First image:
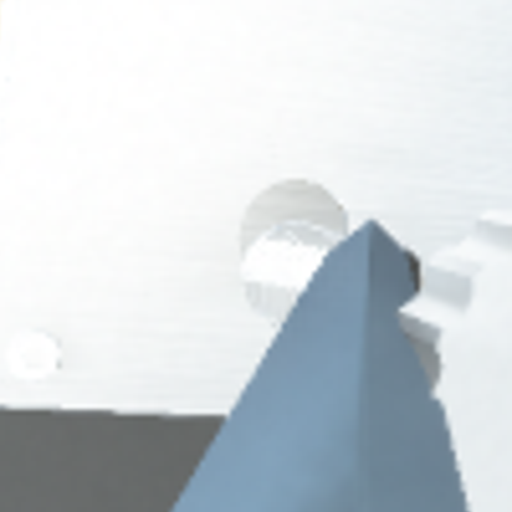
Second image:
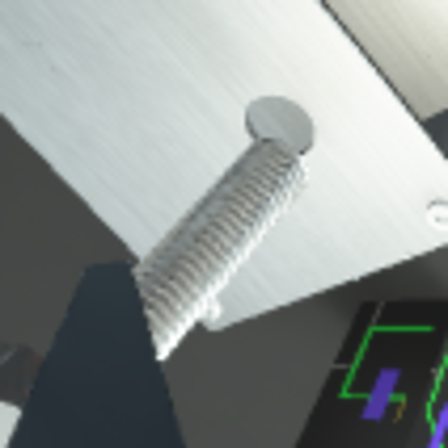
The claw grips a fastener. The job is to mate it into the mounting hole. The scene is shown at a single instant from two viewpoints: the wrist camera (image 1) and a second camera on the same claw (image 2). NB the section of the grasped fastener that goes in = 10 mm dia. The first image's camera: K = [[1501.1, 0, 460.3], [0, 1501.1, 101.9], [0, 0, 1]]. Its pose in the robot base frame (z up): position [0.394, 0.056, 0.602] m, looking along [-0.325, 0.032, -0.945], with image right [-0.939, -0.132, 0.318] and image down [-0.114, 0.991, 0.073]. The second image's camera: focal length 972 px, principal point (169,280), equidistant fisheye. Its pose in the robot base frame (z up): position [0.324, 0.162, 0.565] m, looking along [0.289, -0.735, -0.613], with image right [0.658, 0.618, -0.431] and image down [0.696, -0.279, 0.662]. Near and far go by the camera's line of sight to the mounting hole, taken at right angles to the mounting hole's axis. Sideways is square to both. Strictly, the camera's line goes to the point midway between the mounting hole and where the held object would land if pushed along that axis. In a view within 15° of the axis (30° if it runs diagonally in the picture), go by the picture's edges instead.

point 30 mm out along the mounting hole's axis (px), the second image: (194,259)
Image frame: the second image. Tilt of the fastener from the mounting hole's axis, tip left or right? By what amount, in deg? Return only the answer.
right, 6.7 degrees
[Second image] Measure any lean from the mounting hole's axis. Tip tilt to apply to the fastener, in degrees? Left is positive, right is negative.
+6.7°
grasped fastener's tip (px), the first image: (291,273)
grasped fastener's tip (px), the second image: (278,166)
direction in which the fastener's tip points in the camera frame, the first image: [-0.42, -0.03, 0.91]
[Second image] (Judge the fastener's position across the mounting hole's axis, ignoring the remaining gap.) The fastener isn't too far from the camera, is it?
No, it isn't.
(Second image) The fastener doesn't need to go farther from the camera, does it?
Yes, it does.
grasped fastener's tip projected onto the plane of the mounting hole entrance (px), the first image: (272,257)
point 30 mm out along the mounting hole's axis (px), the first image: (375,293)
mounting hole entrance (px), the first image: (294,234)
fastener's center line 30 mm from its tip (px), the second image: (161,298)
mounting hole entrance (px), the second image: (279,127)
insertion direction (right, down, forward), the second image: [0.43, -0.66, 0.61]
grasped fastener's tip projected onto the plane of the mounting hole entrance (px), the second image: (299,130)
